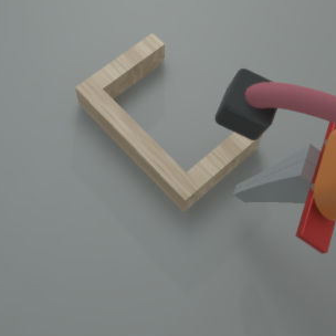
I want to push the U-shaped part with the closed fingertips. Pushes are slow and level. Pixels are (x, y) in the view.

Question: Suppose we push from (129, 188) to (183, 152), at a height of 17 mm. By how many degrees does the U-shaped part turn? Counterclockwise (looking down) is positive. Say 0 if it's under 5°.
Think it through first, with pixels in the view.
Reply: In the view, it goes mostly right.
The center of mass is at (155, 126).
The push's line passes below the center of mass.
Pushing right, below the center of mass, turns it counterclockwise.
Answer: 22
